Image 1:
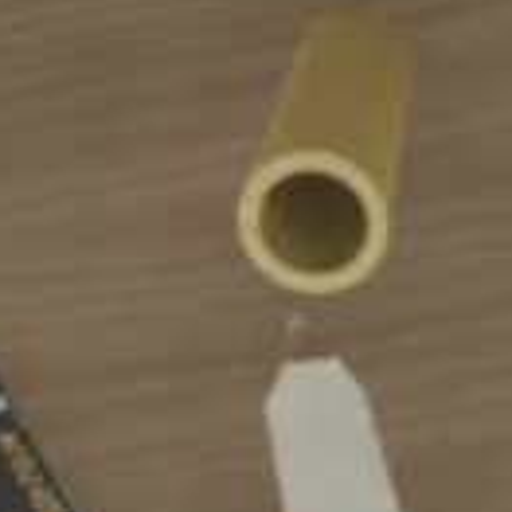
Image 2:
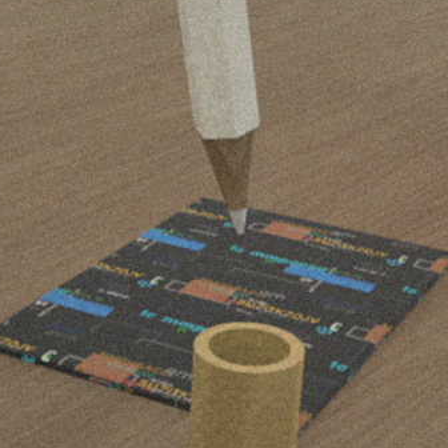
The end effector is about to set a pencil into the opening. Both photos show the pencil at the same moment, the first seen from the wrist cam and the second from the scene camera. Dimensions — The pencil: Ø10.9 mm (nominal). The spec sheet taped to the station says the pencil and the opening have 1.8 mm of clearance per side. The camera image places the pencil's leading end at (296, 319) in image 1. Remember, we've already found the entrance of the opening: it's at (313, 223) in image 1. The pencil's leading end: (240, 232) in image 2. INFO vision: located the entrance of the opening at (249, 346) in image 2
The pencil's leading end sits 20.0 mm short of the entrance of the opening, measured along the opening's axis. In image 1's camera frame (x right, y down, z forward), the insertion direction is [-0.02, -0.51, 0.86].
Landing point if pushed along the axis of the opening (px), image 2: (233, 337)
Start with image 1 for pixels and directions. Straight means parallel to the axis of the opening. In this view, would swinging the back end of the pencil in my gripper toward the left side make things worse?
No
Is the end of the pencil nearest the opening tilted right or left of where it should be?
left
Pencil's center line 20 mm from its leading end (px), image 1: (315, 399)
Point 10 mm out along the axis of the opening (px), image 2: (252, 294)
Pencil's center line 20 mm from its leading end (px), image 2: (226, 124)
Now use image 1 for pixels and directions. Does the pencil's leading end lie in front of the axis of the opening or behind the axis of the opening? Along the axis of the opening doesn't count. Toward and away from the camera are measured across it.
Behind
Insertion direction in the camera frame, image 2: [-0.03, 0.91, 0.41]
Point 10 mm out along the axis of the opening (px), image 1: (305, 253)
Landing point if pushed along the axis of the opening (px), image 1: (312, 254)
